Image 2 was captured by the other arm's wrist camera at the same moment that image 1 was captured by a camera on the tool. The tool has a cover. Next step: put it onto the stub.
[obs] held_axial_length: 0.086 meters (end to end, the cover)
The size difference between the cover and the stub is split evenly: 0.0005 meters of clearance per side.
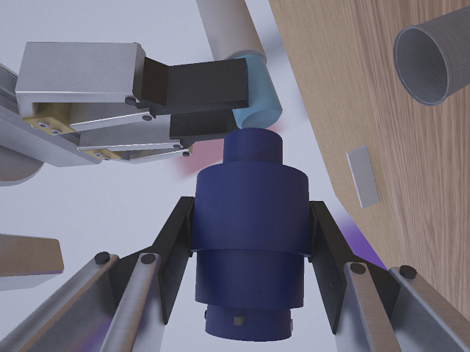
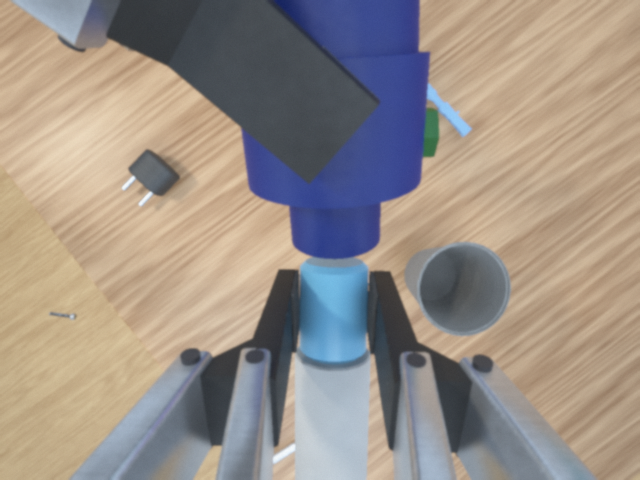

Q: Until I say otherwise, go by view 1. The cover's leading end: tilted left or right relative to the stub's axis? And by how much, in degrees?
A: Right, 17°
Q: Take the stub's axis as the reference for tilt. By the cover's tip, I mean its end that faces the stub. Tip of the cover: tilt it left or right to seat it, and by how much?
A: Left by 17°
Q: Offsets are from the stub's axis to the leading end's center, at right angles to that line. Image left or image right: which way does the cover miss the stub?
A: Image left
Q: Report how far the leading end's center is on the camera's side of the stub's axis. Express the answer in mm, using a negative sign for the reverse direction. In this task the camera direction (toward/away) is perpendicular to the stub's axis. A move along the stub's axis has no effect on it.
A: 0
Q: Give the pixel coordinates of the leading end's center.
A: (253, 141)
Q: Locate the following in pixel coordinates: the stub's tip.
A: (260, 120)
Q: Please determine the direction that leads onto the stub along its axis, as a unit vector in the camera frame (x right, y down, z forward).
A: [-0.26, -0.91, 0.32]
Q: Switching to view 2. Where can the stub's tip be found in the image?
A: (334, 261)
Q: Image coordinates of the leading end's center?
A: (335, 238)
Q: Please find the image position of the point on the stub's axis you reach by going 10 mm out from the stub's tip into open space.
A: (334, 233)
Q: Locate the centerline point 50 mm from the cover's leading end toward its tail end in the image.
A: (330, 76)
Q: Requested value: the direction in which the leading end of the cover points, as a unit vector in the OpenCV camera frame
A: [0.04, 0.90, 0.44]
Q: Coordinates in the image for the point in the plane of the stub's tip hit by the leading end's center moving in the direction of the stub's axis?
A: (335, 265)
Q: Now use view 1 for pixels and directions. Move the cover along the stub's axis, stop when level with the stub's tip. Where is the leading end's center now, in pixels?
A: (248, 125)
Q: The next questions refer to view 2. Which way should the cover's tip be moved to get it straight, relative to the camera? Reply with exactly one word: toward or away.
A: toward
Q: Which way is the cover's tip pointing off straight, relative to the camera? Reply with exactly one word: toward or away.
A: away
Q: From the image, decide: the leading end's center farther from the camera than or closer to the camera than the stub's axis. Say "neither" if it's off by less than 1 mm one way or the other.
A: Closer
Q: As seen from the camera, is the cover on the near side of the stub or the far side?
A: near
